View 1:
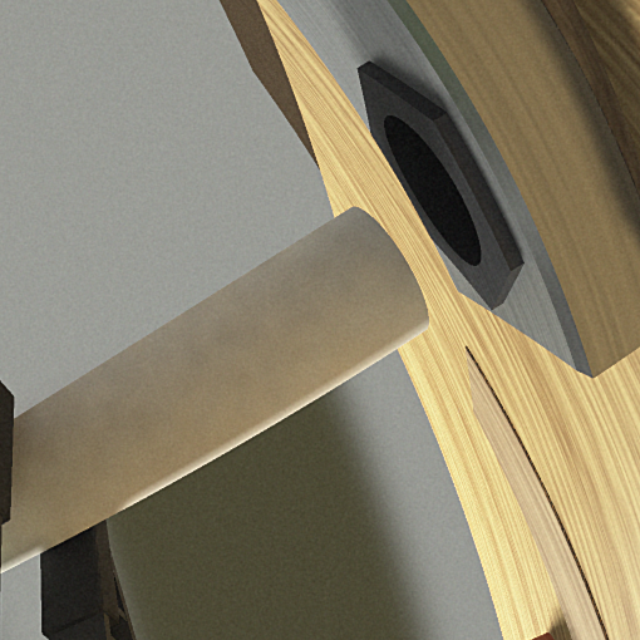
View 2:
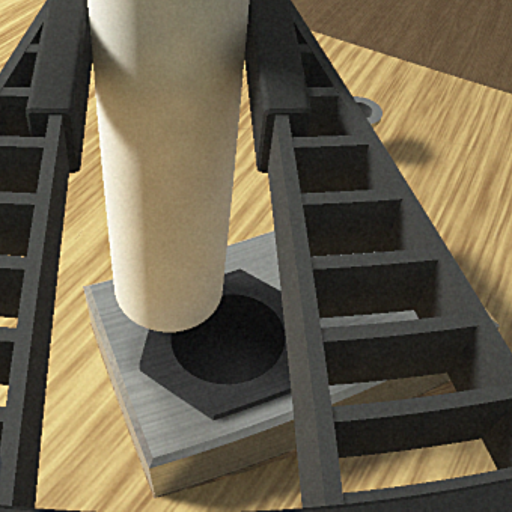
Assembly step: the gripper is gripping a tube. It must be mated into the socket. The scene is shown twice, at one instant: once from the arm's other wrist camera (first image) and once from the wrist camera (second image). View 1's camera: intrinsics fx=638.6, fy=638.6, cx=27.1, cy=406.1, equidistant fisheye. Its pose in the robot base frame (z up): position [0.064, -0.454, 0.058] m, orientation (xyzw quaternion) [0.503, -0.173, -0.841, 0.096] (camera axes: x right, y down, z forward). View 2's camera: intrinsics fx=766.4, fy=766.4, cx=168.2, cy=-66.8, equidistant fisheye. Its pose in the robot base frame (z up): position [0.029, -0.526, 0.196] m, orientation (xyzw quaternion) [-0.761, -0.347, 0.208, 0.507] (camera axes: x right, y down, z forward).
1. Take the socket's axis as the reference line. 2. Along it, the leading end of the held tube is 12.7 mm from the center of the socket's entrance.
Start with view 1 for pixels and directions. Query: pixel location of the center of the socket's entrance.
(432, 190)
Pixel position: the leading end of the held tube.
(388, 268)
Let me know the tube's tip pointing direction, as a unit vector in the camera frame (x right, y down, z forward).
[0.80, -0.50, -0.32]
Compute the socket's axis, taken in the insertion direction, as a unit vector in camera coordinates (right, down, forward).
[0.76, -0.47, -0.45]
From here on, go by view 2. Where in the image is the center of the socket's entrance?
(228, 337)
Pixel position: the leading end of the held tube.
(168, 285)
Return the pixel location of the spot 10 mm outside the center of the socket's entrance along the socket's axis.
(227, 316)
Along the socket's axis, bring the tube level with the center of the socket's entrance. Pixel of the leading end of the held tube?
(171, 313)
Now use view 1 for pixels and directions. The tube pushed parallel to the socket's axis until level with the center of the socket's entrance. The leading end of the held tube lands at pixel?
(439, 237)
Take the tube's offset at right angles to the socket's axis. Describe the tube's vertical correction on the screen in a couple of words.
Move it up
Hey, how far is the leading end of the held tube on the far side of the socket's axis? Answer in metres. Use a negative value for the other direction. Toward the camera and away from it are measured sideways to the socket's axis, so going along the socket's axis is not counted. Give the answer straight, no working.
0.0155
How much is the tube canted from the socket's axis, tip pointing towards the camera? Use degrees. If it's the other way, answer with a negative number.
-7.9
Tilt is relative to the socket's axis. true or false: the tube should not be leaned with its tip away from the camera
true
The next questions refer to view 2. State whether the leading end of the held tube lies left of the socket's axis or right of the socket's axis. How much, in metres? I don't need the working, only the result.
Left, 0.0147 m
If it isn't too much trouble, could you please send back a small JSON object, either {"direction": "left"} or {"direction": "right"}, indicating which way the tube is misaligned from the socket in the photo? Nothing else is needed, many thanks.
{"direction": "left"}
